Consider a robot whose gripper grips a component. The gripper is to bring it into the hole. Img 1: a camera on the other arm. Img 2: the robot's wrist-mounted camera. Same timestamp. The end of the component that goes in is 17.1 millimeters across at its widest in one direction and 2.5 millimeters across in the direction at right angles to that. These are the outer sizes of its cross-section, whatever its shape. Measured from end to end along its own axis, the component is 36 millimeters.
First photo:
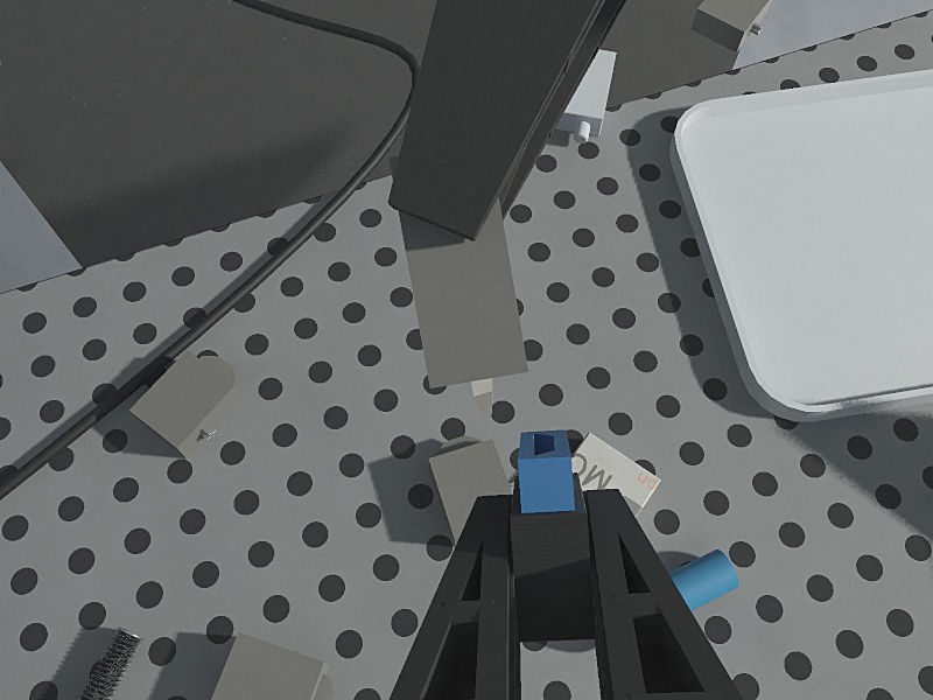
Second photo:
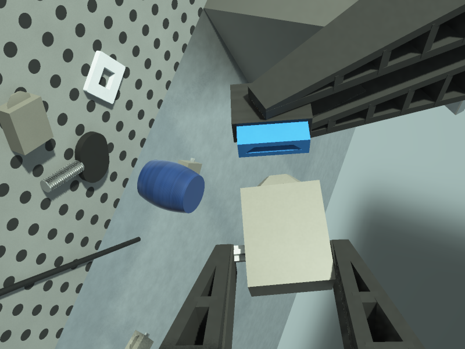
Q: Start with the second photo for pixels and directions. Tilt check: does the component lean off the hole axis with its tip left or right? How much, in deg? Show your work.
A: Tip at (277, 175)
30 mm back along its center line: (289, 267)
If it were straight, that would be at (286, 264)
The difference has a component of 2.3 px right
At about 3.51 px/mm, that's 2.3 / 3.51 = 0.7 mm
Its back end leans asin(0.7 / 30) = 1° that way, so its tip points left
Answer: 1 deg left
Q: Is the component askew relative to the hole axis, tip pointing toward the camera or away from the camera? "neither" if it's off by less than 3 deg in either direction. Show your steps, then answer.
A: If it were straight, the component would be seen about 58° from end-on
It's seen about 64° from end-on
Its back end leans 64 - 58 = 6° away from the camera, so its tip points toward the camera
Answer: Toward
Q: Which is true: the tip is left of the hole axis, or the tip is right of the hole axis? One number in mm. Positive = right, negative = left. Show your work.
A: Tip at (277, 175), hole at (273, 148)
Gap along the axis ≈ 5.2 mm
Pushed straight in, it lands at (276, 162)
Its miss has a component of 1.5 px right
Scale that way ≈ 3.15 px/mm
Offset = 1.5 / 3.15 = 0.5 mm
Answer: 0.5
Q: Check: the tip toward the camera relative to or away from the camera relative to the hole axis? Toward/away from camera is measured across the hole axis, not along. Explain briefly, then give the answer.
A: The second photo: tip at (277, 175), hole at (273, 148)
The first photo: tip at (488, 411), hole at (543, 443)
Let g be the gap along the axis, d the offset away from the second photo's camera, and s the offset to the right in the second photo
s ≈ 0.5 mm
In the second photo it looks 8.6 mm out along the axis: 0.81 g + 0.58 d = 8.6
In the first photo it looks -7.6 mm across the axis (right is positive): -1.0 d + 0.05 s = -7.6
Solving: g = 5.2 mm, d = 7.6 mm
Answer: Away
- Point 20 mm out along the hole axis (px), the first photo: (534, 304)
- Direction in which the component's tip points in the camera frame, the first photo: [0.17, 0.98, 0.08]
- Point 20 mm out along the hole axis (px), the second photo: (279, 205)
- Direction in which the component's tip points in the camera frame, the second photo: [-0.06, -0.89, 0.46]
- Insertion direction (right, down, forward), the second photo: [-0.03, -0.84, 0.54]
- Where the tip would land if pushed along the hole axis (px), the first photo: (491, 447)
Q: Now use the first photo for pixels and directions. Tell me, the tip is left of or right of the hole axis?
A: Left
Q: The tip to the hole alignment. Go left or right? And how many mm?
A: 7.6 mm right
